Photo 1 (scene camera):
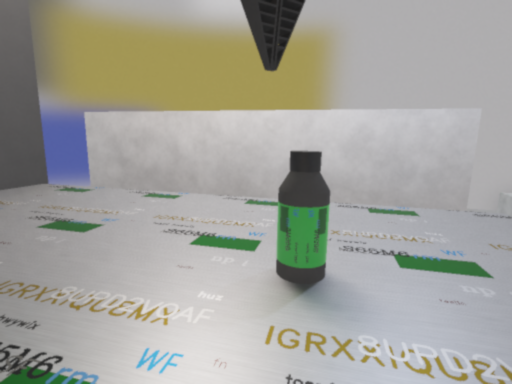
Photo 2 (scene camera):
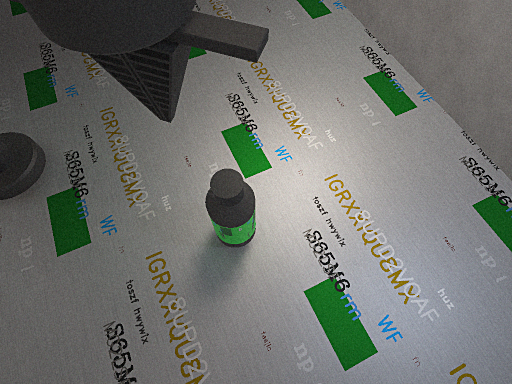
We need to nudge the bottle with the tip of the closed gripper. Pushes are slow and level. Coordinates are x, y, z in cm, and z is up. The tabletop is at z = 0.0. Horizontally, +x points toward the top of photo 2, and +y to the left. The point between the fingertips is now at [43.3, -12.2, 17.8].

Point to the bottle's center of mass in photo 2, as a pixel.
[232, 212]
